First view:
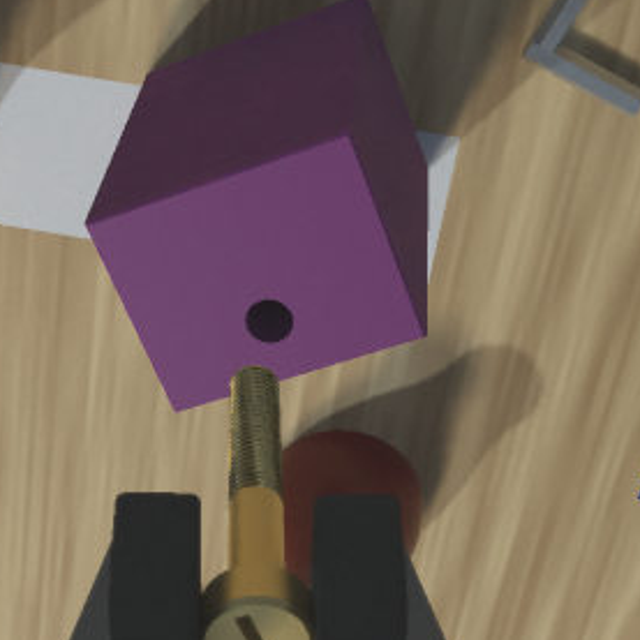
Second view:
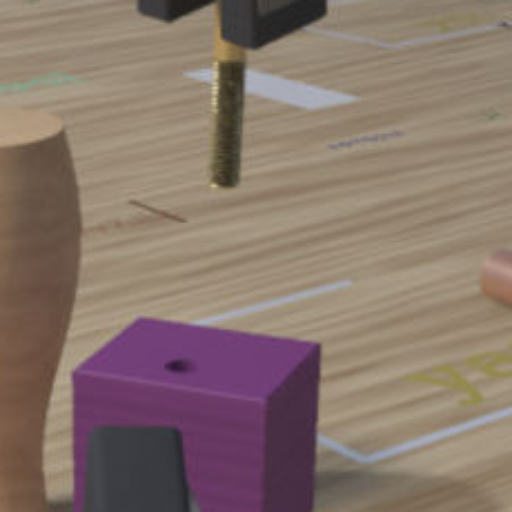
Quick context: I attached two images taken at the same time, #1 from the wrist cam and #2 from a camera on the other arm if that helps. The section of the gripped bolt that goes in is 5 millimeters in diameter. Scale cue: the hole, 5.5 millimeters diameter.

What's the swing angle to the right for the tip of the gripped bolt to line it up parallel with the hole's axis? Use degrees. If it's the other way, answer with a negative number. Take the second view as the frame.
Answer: 1

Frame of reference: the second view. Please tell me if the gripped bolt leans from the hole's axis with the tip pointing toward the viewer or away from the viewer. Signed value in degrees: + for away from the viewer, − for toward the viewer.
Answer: 6

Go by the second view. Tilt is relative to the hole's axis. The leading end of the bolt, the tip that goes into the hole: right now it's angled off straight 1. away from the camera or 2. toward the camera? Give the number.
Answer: 1

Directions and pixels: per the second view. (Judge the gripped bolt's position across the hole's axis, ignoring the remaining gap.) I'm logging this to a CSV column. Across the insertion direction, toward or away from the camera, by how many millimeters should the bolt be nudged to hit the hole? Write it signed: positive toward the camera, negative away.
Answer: 4.8

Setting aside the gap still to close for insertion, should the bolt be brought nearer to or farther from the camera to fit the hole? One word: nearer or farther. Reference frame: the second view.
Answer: nearer

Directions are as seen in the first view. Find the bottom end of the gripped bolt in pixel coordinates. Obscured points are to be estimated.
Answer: (254, 384)

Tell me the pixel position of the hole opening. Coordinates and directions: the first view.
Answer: (269, 321)

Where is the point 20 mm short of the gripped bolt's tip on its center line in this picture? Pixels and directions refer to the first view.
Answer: (255, 510)

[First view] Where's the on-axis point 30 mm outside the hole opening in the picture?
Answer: (244, 461)

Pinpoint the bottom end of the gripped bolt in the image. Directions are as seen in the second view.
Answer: (223, 183)

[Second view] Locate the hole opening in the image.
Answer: (182, 366)

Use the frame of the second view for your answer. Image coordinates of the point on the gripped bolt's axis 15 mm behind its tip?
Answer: (228, 86)

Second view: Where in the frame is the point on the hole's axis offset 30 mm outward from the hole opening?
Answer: (185, 176)

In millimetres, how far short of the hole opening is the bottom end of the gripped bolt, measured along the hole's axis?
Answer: 27.5 mm

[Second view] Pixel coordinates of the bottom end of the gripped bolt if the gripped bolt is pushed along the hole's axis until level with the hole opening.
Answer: (219, 355)

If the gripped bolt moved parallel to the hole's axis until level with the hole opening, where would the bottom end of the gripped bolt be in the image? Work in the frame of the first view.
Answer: (276, 262)

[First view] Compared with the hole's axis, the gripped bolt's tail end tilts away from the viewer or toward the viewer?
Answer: away

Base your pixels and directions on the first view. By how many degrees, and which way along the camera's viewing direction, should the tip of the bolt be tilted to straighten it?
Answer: 3° away from the camera
